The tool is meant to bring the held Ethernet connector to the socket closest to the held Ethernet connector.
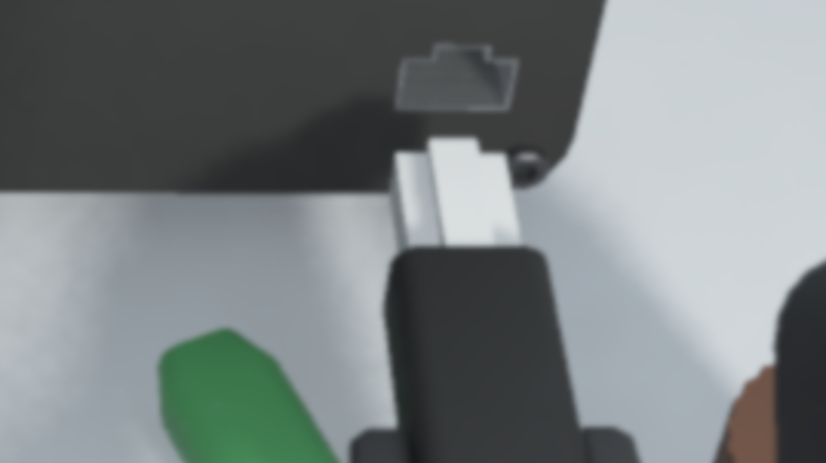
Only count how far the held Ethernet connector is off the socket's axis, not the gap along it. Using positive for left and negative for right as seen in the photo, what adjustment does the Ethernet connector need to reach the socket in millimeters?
-2.7 mm
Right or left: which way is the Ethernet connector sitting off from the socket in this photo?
left
